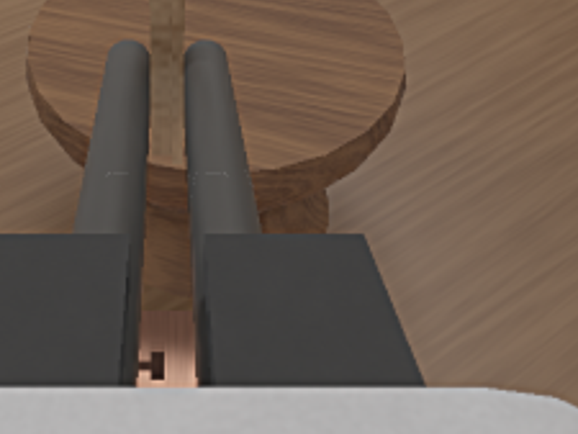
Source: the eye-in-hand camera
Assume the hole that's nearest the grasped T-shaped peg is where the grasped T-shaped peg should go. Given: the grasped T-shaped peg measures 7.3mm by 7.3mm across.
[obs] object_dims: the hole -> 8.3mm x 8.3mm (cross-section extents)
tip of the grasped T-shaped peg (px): (166, 152)
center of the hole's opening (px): (149, 365)
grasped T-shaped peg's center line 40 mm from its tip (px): (166, 13)
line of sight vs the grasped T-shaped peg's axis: 45.7°
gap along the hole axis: 76.9 mm
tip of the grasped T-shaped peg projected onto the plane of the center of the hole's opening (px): (166, 357)
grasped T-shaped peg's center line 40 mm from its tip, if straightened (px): (166, 13)
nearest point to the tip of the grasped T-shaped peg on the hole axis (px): (145, 160)

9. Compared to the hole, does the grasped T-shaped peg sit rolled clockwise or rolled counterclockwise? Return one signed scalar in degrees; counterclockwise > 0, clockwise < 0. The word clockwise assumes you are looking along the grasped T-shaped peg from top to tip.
0.0

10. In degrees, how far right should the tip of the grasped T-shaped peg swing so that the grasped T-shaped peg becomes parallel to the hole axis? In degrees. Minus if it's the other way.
0.0

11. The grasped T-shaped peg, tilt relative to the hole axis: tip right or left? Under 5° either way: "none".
none
